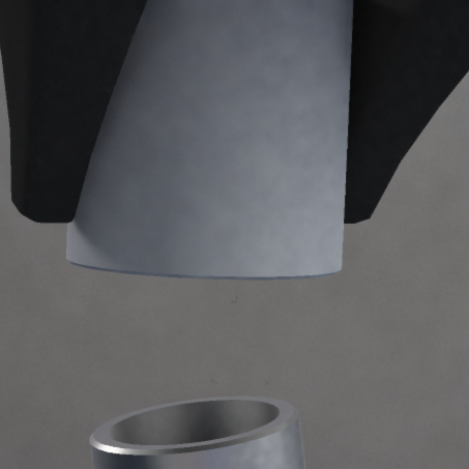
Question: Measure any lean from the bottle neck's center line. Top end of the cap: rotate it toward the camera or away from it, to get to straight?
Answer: Toward

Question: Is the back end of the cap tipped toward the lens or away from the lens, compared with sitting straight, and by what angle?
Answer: Away from the lens, 4.1°

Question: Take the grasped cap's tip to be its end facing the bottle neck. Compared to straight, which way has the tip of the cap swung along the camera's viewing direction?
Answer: Toward the camera

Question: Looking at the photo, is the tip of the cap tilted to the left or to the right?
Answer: To the left.

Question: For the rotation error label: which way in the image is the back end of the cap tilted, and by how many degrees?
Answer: Right, 9.3°

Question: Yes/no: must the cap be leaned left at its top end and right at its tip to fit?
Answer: yes

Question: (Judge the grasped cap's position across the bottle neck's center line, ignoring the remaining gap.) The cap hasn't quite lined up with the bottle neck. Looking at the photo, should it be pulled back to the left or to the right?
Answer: It should be pulled back to the left.

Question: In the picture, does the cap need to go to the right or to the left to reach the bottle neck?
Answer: It needs to go to the left.

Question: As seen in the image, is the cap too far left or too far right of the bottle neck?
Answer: Too far right

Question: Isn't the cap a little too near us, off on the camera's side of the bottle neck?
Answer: No

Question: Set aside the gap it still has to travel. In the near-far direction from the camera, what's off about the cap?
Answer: It's too far from the camera.
